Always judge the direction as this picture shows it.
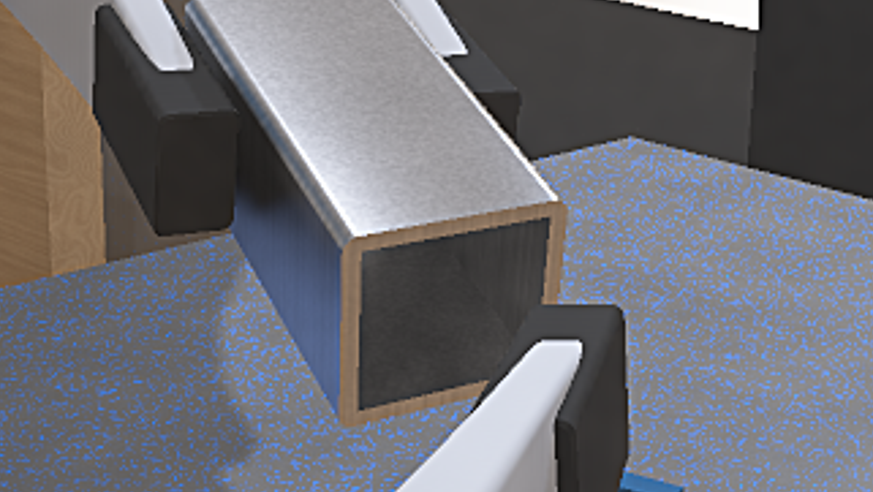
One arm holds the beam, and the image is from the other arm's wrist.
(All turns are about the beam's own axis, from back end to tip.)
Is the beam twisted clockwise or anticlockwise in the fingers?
anticlockwise
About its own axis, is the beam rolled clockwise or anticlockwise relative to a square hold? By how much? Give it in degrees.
4° anticlockwise
